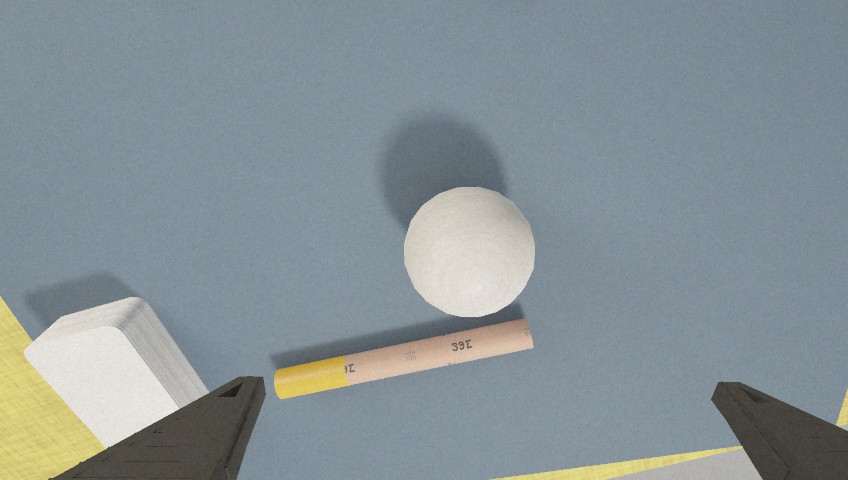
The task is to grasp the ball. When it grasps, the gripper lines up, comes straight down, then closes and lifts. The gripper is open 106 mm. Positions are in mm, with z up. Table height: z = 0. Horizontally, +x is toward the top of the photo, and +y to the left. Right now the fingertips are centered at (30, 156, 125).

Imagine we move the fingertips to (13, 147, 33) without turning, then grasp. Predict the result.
It's held firmly, and lifts cleanly.

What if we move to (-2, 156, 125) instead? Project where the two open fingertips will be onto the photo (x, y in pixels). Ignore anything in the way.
(283, 477) and (680, 479)

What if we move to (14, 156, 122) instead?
(277, 426) and (690, 429)

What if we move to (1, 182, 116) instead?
(194, 444) and (576, 446)
